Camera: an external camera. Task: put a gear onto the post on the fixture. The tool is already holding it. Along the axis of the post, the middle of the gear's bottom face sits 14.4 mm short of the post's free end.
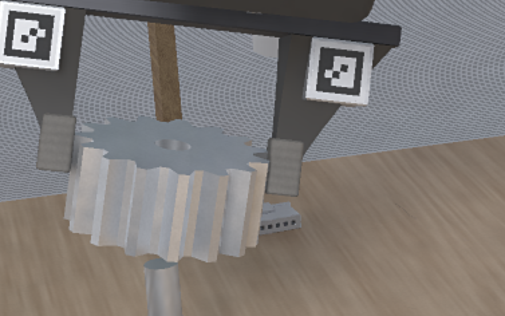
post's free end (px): [160, 263]
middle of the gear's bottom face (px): [161, 228]
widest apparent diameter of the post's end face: 34 px
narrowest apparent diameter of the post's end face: 11 px
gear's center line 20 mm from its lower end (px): [171, 158]
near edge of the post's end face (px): [161, 269]
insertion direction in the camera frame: [0.06, 0.97, 0.23]
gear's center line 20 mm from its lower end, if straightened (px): [155, 158]
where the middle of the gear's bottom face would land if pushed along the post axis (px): [165, 277]
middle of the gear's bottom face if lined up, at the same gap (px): [156, 214]
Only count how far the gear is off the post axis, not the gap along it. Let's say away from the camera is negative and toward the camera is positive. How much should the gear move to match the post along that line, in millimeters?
-12.2 mm
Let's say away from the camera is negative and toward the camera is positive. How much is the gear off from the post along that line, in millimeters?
+12.2 mm
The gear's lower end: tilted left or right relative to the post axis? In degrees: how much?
left, 12 deg
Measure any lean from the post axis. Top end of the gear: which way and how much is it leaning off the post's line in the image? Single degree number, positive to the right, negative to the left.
12°
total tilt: 12 deg
